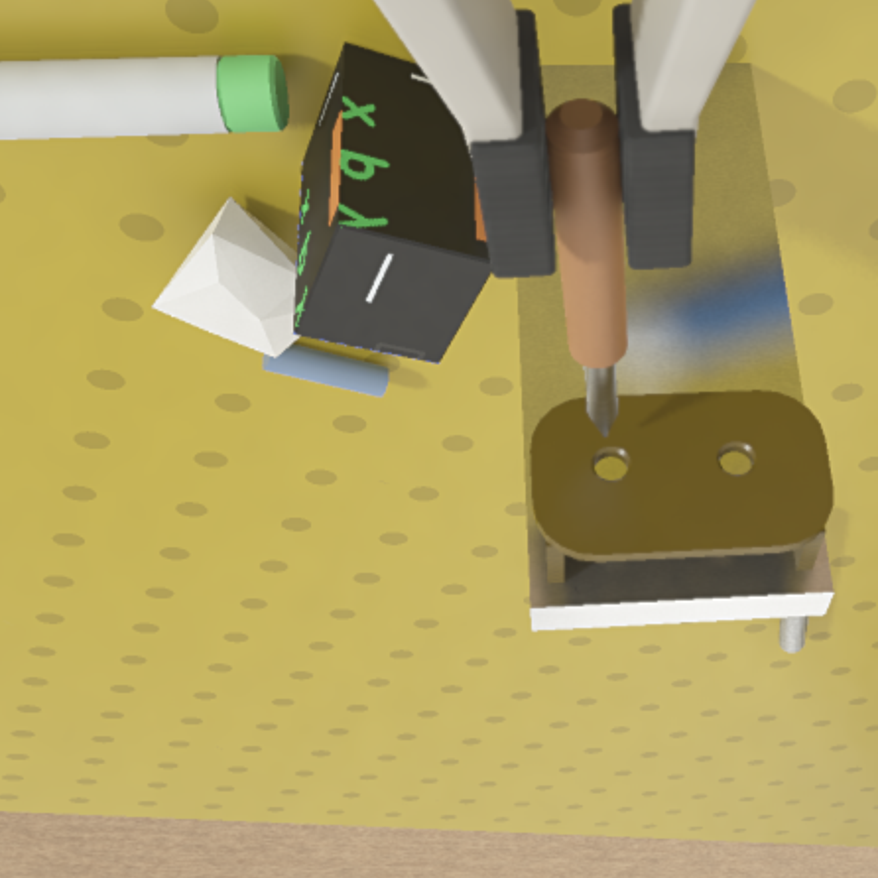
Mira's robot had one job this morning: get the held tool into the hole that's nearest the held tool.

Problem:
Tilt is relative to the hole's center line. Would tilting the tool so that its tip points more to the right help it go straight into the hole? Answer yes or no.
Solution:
no
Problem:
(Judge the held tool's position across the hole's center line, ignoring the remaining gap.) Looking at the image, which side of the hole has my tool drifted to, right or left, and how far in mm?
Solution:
Left, 1.3 mm
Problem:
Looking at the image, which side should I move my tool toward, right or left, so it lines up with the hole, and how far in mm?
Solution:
Right, 1.3 mm
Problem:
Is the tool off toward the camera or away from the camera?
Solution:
away from the camera
